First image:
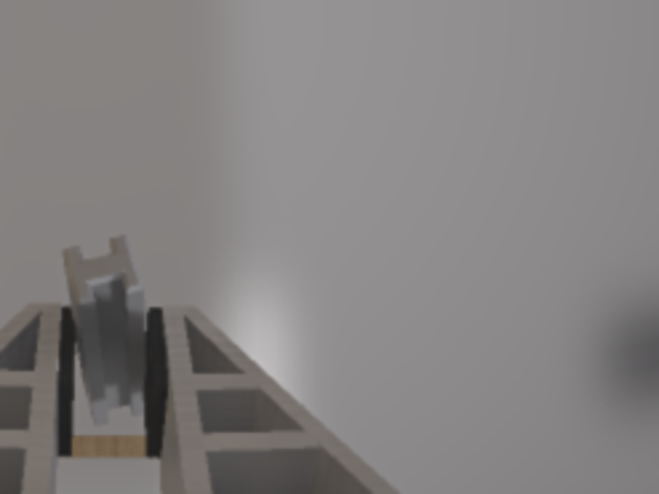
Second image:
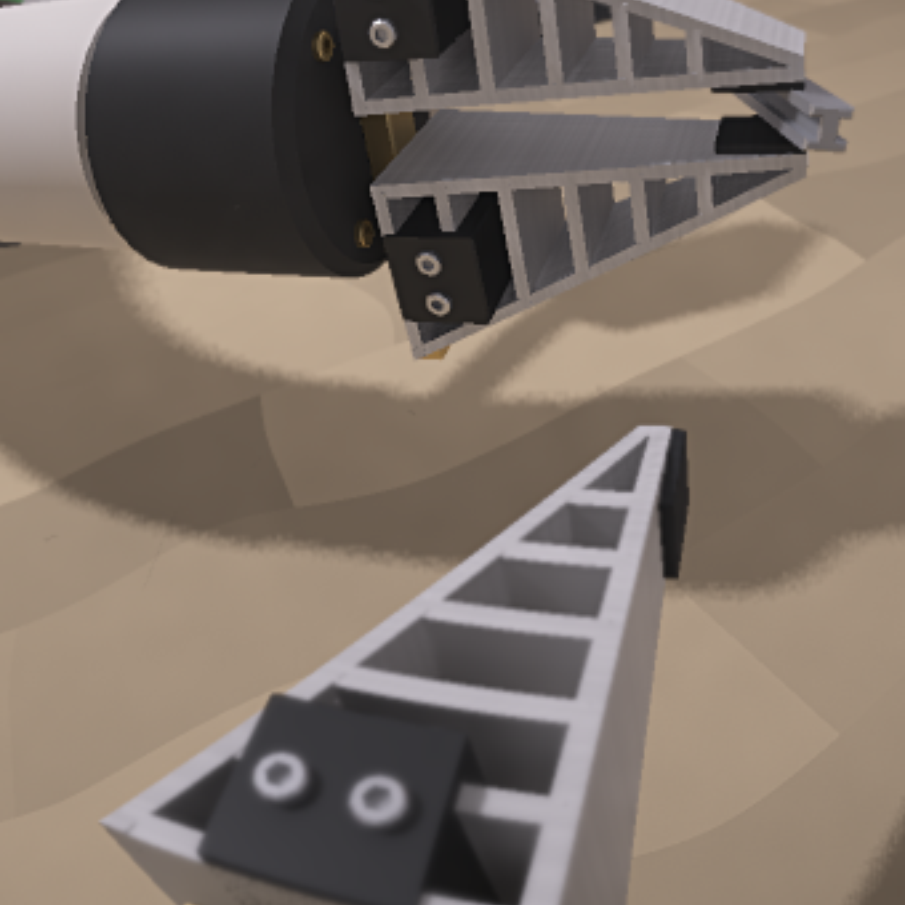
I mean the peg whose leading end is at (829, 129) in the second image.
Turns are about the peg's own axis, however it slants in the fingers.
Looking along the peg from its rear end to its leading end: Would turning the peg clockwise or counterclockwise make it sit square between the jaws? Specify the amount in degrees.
Clockwise, 14.9°
